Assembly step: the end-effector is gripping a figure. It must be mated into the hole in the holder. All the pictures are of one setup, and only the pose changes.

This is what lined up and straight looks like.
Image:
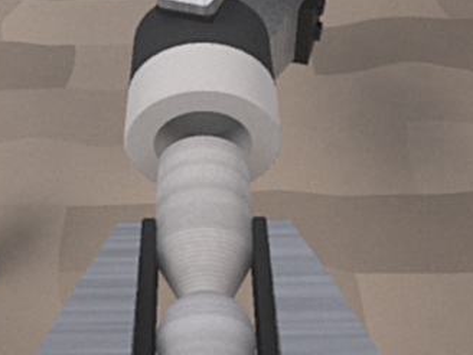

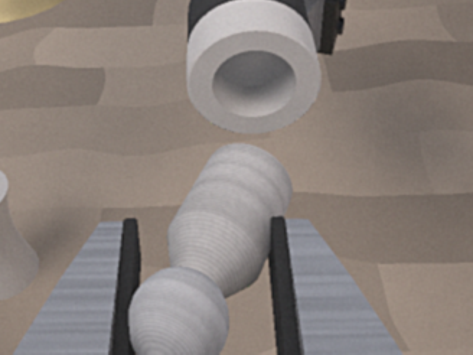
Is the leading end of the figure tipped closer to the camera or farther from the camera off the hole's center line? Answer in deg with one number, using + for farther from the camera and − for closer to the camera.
8
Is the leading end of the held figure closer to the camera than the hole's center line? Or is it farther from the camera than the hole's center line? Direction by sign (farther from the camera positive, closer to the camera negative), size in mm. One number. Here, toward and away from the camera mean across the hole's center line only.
-1.9
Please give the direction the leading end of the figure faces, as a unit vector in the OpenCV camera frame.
[0.37, -0.41, 0.83]

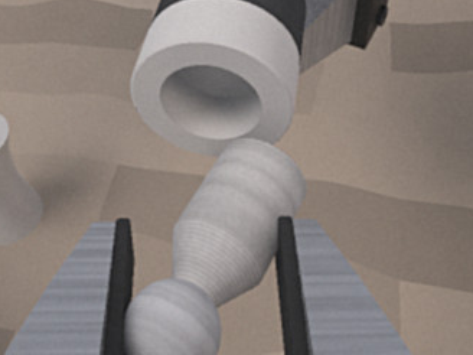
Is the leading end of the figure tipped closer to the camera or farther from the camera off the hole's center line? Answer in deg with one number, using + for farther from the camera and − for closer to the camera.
-3
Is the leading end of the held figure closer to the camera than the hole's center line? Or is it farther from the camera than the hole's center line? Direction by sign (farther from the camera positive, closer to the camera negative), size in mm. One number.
7.8
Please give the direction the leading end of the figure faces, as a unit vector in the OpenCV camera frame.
[0.48, -0.56, 0.67]

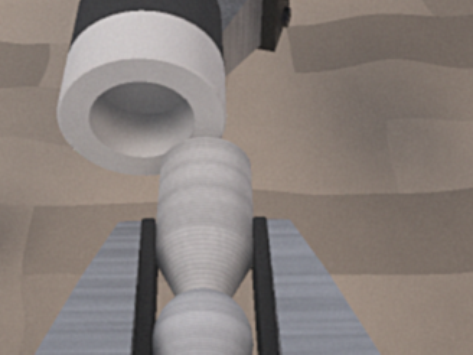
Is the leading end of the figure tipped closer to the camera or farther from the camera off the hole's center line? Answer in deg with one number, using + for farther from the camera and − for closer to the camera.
0
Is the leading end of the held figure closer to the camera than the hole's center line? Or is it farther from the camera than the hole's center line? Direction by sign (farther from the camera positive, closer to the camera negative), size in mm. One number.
8.8
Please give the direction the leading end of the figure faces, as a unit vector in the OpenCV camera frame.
[0.02, -0.59, 0.81]

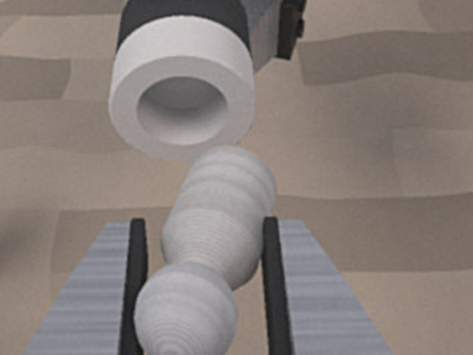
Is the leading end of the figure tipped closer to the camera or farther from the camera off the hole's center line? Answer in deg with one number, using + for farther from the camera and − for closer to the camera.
14
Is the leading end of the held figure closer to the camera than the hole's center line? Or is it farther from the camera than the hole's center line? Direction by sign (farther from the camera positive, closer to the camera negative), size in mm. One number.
2.8
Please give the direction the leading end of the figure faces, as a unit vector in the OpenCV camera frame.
[0.24, -0.35, 0.90]
